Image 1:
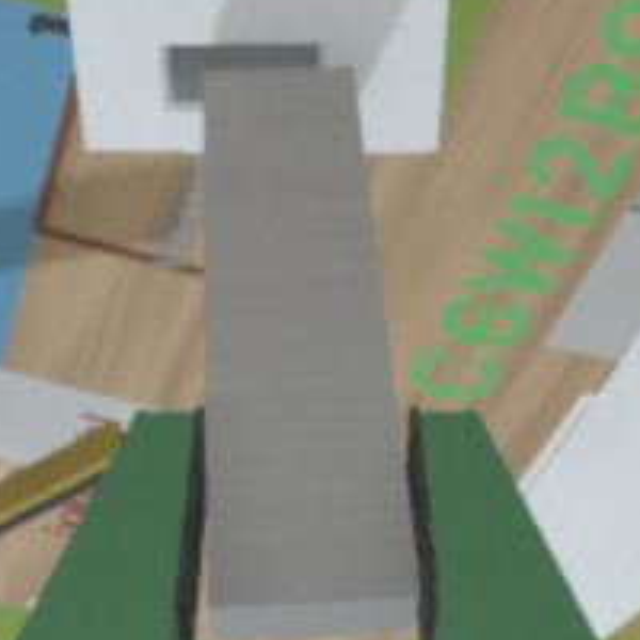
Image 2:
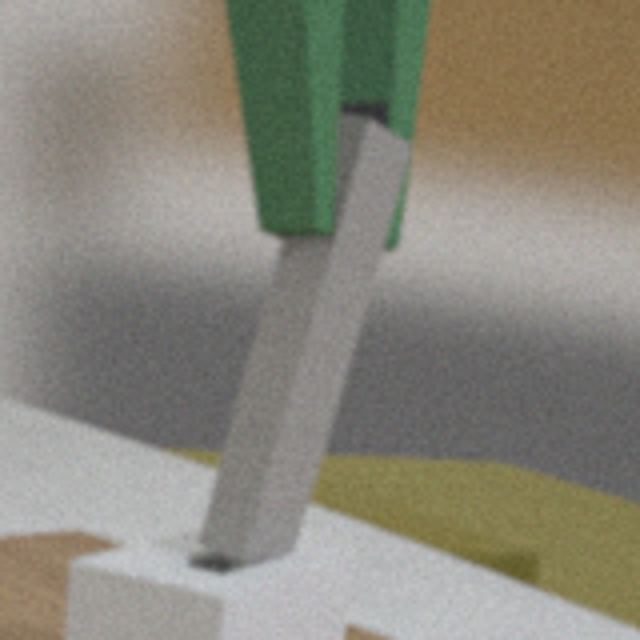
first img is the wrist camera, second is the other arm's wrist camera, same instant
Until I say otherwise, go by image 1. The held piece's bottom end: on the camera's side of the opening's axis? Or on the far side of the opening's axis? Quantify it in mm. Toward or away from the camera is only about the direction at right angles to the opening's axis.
1.2 mm to the far side
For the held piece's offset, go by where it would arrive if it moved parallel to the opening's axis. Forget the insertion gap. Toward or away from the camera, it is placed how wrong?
Too far away from the camera
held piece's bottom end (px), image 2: (246, 549)
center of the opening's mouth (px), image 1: (243, 78)
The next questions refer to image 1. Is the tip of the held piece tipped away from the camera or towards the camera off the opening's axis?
towards
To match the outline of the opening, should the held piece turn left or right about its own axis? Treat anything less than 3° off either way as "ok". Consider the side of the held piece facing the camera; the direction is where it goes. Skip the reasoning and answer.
ok
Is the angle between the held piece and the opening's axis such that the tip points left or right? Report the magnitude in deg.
4° left
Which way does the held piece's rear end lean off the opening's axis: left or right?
right
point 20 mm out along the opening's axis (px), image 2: (237, 452)
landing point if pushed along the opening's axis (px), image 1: (279, 87)
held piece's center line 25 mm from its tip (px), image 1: (287, 221)
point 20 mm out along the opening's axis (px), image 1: (237, 161)
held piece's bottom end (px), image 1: (278, 93)
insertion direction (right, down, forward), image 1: [0.00, -0.51, 0.86]
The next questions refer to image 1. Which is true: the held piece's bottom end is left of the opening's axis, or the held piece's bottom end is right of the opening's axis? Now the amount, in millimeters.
5.3 mm right
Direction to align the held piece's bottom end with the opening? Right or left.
left
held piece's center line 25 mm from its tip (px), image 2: (283, 422)
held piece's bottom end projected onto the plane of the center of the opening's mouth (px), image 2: (245, 556)
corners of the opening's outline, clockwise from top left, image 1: (166, 48), (319, 49), (319, 106), (170, 106)
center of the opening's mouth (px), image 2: (225, 559)
